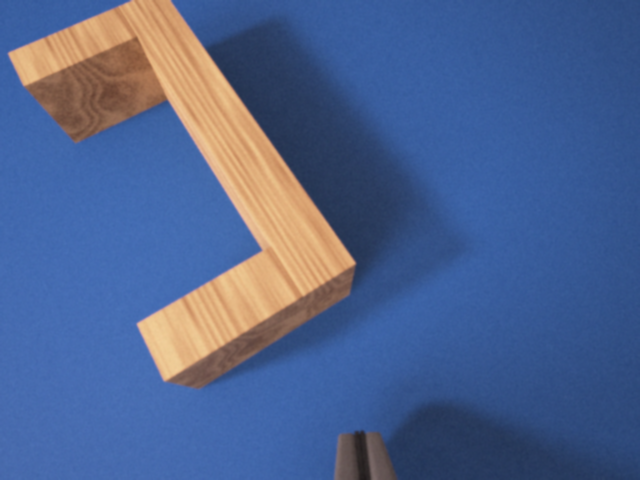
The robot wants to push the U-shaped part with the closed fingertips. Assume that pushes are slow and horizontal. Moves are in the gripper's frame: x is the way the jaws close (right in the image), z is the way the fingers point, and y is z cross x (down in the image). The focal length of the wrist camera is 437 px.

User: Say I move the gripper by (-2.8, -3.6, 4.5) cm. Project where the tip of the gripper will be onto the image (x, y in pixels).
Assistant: (265, 268)

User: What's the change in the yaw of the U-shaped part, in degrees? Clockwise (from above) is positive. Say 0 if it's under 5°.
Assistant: 0
